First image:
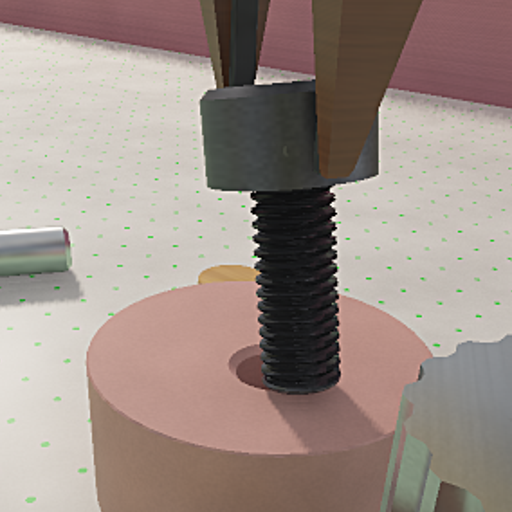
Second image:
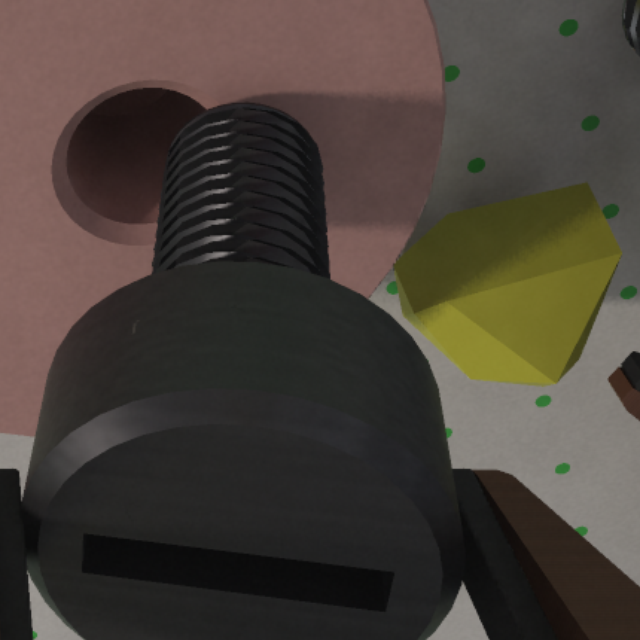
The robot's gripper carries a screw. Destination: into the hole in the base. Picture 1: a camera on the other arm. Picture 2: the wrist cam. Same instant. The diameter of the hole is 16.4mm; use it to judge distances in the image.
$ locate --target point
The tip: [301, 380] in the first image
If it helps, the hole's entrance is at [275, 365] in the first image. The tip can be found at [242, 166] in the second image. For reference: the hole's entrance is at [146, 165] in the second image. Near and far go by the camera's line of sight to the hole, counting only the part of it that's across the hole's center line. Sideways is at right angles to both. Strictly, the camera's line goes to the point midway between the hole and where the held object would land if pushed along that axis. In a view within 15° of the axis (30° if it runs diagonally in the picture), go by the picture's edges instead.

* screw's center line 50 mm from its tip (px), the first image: [288, 111]
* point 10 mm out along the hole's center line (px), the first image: [278, 323]
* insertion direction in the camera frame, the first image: [-0.03, 0.84, 0.53]
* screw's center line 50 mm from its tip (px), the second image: [234, 524]
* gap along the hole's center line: 1.6 mm
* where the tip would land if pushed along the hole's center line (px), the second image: [238, 158]
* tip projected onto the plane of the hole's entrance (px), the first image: [300, 387]
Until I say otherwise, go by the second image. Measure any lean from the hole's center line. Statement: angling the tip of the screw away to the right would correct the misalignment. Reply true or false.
false
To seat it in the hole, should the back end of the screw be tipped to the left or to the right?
right
